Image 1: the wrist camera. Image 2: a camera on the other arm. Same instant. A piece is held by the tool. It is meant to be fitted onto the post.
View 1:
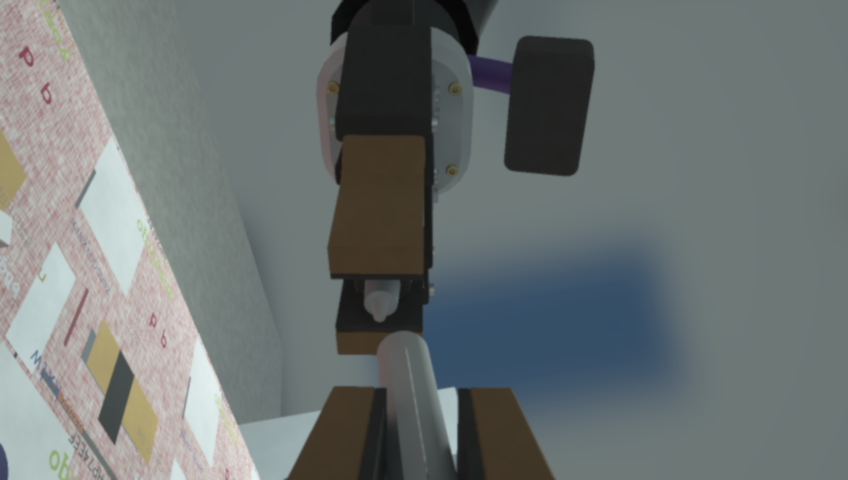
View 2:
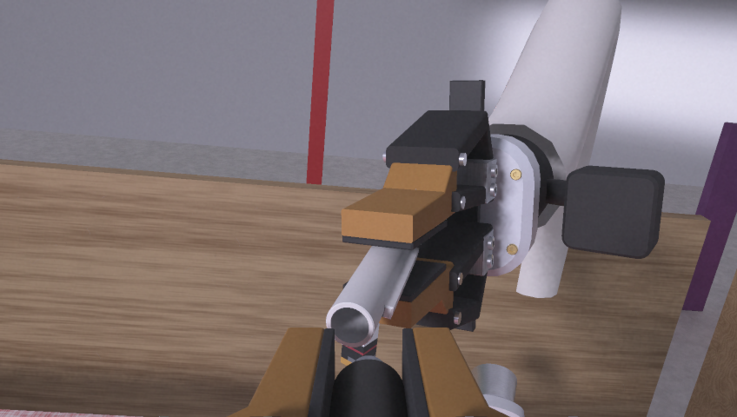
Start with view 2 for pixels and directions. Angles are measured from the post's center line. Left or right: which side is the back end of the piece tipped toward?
Right
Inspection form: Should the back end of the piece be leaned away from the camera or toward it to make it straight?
The back end should be leaned 7° away from the camera.
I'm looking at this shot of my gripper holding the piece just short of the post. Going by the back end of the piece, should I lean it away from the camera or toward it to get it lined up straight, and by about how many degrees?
Away from the camera, 7°
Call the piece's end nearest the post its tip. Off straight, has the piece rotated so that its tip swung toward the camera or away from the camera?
Away from the camera
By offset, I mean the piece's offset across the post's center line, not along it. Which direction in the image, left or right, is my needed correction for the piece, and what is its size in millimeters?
Right, 4.8 mm
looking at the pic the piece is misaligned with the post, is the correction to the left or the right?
to the right
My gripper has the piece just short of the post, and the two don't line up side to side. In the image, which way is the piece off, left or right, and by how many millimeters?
Left, 4.8 mm
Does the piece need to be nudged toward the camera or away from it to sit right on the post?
Away from it
